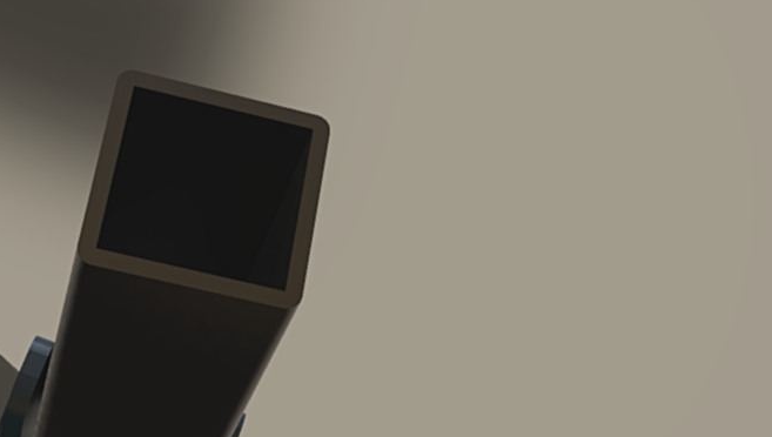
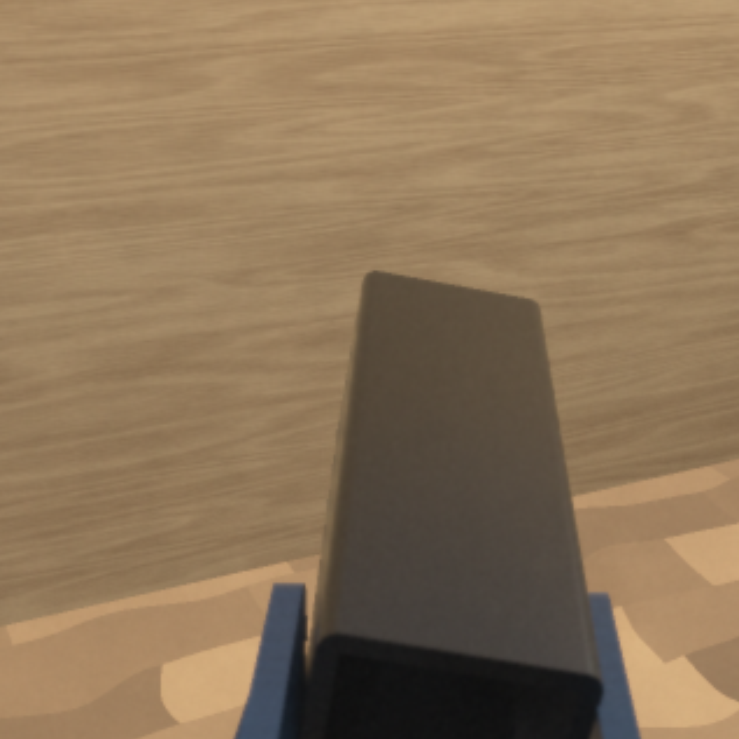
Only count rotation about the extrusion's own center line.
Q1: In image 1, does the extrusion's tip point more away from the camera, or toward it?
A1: toward

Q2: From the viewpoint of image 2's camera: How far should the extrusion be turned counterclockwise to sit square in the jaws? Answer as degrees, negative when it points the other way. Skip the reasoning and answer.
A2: 9
